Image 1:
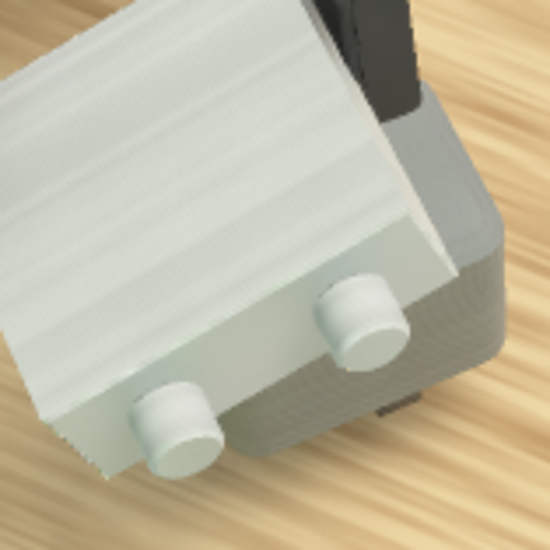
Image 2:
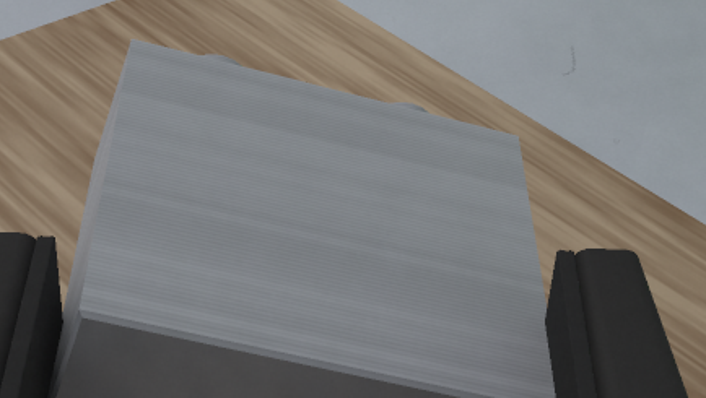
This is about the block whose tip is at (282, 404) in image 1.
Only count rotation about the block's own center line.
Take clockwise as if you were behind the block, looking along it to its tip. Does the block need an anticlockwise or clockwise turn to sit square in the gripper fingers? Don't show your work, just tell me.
Anticlockwise
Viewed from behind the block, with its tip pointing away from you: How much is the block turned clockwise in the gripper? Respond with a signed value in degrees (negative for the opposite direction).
15.6
